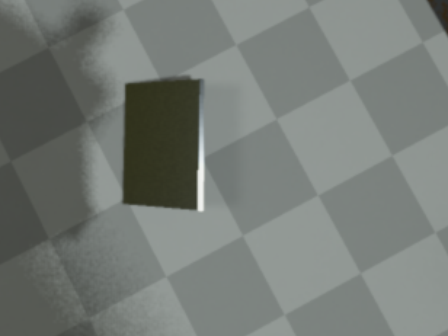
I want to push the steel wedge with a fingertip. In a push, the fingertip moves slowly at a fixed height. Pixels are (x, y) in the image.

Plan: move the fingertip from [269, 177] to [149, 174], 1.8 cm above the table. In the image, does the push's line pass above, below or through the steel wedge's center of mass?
Below it

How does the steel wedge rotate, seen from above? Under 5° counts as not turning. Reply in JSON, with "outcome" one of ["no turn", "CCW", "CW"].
{"outcome": "CW"}
